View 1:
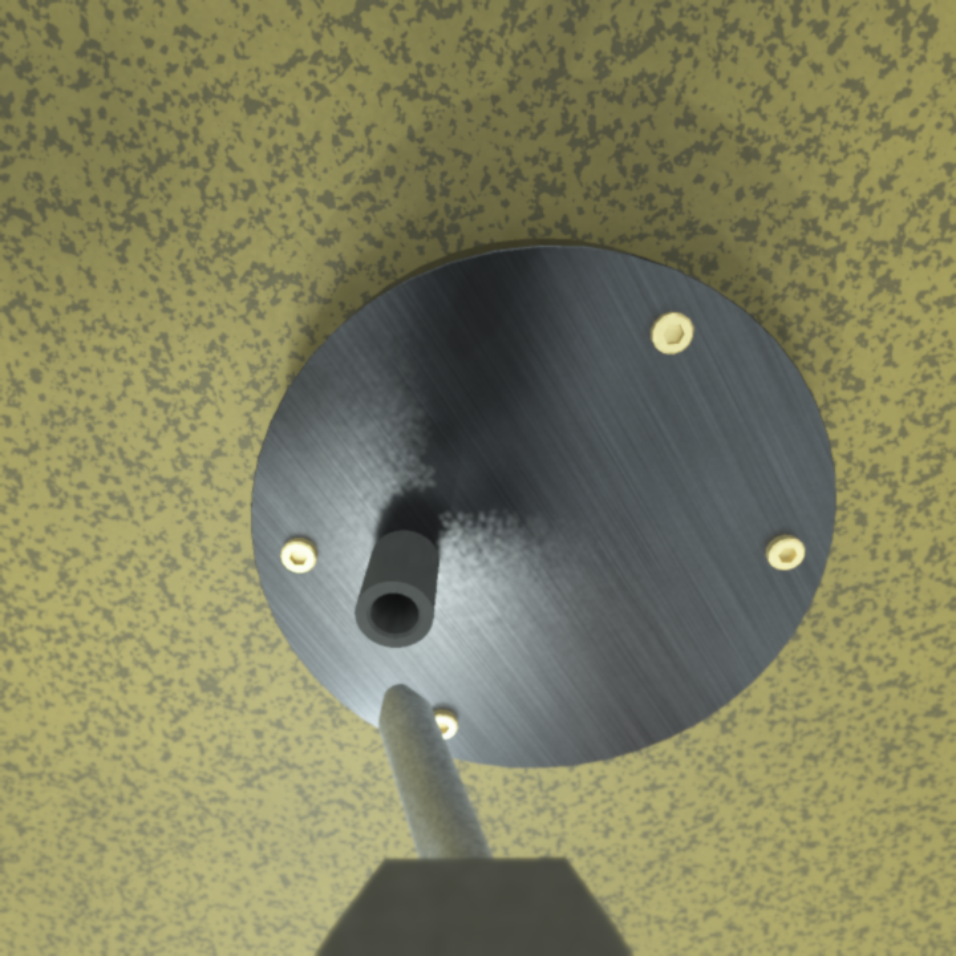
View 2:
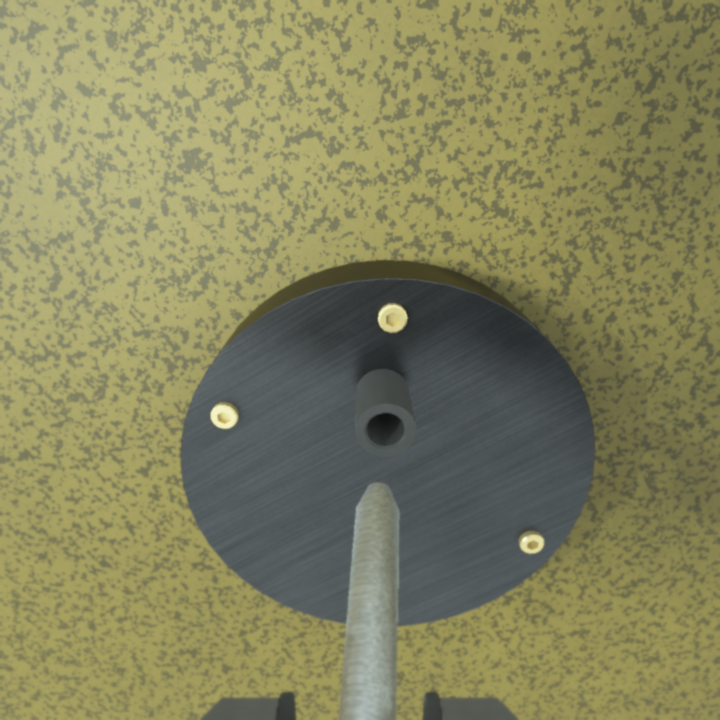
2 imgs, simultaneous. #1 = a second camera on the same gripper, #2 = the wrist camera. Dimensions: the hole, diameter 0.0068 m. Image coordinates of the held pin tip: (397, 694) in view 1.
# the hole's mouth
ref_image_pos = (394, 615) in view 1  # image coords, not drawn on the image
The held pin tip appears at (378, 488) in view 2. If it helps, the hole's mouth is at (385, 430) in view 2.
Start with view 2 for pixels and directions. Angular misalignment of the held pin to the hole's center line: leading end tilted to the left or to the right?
right
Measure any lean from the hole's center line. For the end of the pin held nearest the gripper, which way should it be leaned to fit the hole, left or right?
right
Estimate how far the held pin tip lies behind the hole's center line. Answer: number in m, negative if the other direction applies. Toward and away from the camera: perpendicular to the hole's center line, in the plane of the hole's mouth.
0.0017
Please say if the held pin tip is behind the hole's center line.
yes
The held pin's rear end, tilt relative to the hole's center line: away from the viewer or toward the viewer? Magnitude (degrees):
20° away
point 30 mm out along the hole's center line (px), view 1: (359, 790)
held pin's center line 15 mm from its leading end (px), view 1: (433, 796)
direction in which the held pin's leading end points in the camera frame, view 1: [-0.35, -0.43, 0.83]
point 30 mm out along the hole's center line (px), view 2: (397, 554)
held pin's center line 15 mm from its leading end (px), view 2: (373, 585)
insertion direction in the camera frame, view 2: [0.00, -0.39, 0.92]
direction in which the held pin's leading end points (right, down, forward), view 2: [0.07, -0.69, 0.72]
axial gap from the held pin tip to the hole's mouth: 0.0143 m
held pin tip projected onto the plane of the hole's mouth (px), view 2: (375, 439)
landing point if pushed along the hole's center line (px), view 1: (408, 625)
